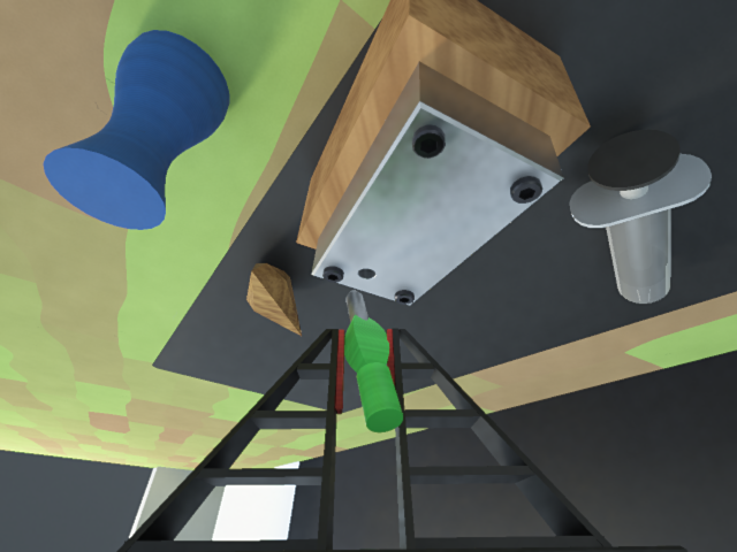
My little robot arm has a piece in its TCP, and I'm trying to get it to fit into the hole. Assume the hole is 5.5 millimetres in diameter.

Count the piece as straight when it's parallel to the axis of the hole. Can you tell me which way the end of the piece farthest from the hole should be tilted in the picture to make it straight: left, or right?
Left

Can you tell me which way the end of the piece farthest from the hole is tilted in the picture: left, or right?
Right

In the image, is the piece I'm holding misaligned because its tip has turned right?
No

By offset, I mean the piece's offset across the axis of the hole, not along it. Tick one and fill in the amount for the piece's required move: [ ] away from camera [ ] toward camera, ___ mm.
Toward camera, 2 mm

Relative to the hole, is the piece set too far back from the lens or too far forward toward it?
Too far back from the lens, 2 mm.

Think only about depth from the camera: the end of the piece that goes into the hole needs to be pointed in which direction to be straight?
Toward the camera

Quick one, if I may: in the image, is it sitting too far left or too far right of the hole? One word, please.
left

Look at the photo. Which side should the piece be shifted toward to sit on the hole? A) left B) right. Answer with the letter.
B
